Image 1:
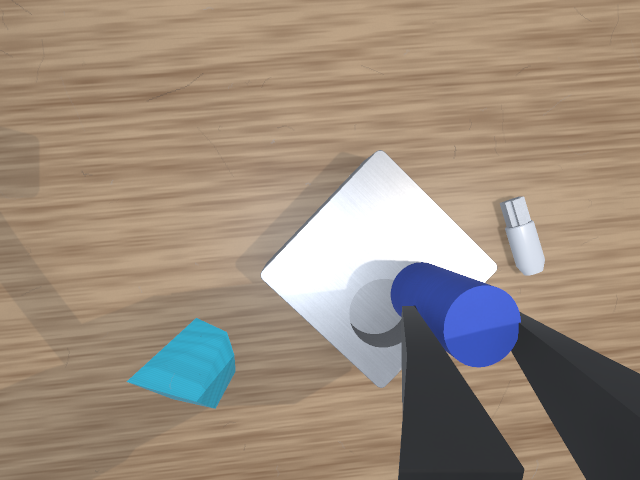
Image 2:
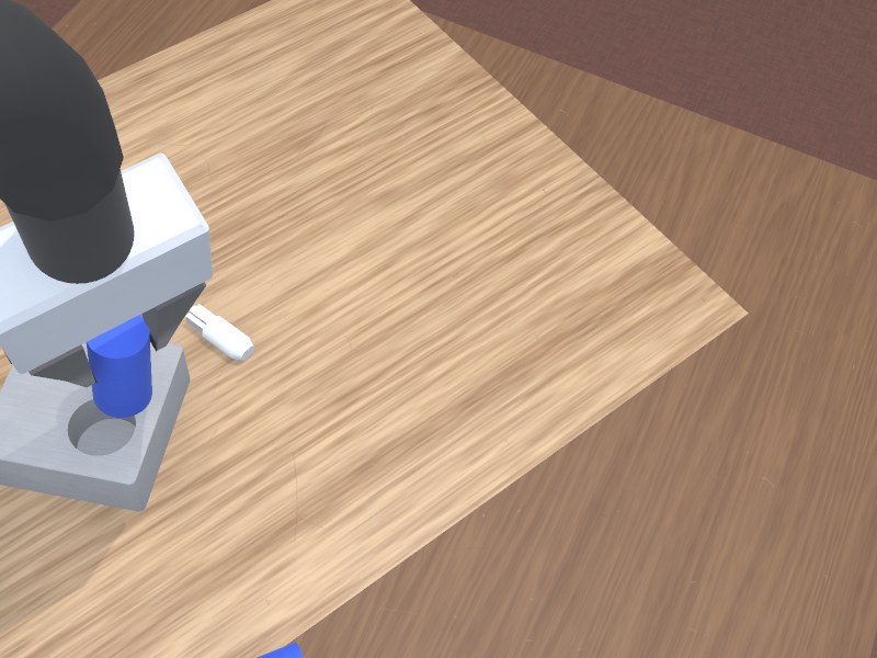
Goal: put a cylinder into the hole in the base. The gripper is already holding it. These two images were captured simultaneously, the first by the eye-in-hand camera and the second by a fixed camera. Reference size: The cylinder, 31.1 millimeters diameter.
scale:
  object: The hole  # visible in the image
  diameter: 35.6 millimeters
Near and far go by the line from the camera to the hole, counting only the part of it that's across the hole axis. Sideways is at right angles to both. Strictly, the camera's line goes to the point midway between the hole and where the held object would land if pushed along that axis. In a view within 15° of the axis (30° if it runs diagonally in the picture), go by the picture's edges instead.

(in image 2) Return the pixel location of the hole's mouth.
[101, 426]
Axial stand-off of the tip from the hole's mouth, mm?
2.9 mm
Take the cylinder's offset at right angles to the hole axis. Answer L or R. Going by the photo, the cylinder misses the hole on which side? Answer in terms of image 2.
R
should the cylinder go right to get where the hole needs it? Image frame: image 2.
no
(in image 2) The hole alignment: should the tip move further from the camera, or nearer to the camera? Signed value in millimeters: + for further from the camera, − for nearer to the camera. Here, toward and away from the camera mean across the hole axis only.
-13.5
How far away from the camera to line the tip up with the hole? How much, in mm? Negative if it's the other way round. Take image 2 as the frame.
-13.5
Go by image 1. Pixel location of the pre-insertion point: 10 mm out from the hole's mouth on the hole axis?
[388, 318]
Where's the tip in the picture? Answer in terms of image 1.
[420, 292]
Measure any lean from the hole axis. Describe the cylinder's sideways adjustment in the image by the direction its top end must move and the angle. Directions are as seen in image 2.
Left, 7°
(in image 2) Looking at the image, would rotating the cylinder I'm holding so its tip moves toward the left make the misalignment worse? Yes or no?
Yes
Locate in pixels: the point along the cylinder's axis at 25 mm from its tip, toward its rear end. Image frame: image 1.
[442, 305]
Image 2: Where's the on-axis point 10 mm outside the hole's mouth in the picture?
[98, 416]
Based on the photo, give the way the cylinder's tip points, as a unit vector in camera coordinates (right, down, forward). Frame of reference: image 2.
[-0.17, 0.57, 0.80]
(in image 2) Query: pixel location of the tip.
[122, 392]
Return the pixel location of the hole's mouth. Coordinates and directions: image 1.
[383, 313]
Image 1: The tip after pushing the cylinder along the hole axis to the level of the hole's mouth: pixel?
[418, 291]
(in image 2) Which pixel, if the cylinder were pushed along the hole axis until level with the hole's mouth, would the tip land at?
[123, 395]
